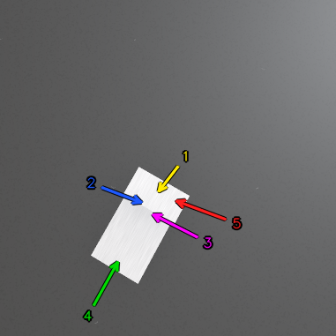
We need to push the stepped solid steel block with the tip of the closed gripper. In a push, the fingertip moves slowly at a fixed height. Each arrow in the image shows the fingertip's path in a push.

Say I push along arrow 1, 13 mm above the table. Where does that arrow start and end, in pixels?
From [177, 166] to [159, 190]

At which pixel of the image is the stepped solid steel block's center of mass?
[146, 212]

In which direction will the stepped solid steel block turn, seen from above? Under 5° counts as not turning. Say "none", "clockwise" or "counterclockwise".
none
